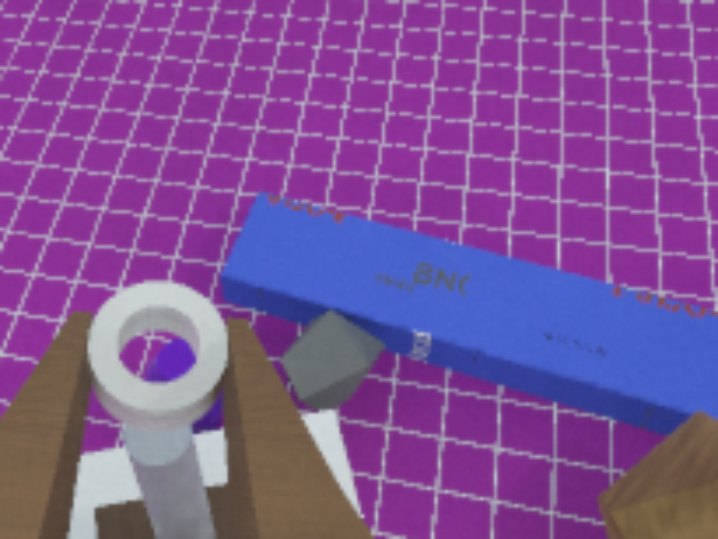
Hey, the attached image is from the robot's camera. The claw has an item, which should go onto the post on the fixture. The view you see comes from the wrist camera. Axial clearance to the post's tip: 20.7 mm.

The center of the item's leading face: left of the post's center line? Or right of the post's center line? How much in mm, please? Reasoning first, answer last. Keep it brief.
Leading end at (157, 366), post at (157, 432)
Gap along the axis ≈ 20.7 mm
Pushed straight on, it lands at (173, 431)
Its miss has a component of 16.2 px right
Scale that way ≈ 6.46 px/mm
Offset = 16.2 / 6.46 = 2.5 mm
So: right, 2.5 mm

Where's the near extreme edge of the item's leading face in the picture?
(174, 430)

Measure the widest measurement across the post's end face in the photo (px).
69 px

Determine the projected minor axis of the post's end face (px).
64 px

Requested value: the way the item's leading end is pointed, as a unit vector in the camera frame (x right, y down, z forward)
[-0.04, 0.62, 0.78]

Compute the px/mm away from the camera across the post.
6.0

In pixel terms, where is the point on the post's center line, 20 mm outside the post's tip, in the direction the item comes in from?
(140, 370)
